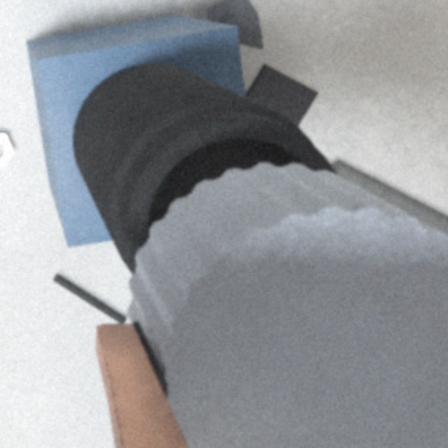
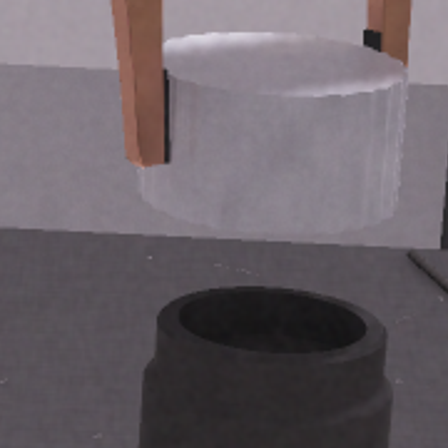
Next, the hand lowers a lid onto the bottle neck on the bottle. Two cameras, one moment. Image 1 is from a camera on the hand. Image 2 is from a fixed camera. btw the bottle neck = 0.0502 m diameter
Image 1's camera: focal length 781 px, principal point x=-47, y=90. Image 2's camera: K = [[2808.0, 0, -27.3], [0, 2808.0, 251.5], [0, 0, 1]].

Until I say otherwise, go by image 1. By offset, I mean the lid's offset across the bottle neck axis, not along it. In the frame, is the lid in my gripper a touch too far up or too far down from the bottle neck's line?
down

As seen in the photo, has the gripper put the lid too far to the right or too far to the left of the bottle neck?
It has put it too far to the left.

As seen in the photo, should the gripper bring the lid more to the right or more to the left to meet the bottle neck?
It should bring it more to the right.

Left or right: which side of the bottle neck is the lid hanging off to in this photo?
left
